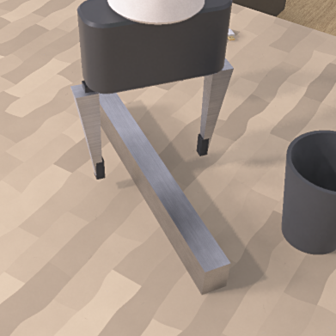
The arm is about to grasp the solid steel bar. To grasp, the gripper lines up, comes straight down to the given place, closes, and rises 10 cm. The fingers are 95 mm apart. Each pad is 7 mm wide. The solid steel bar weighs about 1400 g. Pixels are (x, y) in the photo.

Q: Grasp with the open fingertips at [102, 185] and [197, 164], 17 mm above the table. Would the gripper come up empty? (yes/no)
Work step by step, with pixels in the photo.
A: Way in: clear.
The fingers overlap it by 13 mm from their tips.
Width at the pads: 23 mm
Once gripped, the pads press on it about 5° from head-on.
Weight: about 1400 g
Center of mass: [150, 175], 1 mm horizontally from the middle of where it's gripped
The pads can hold that.
Answer: no
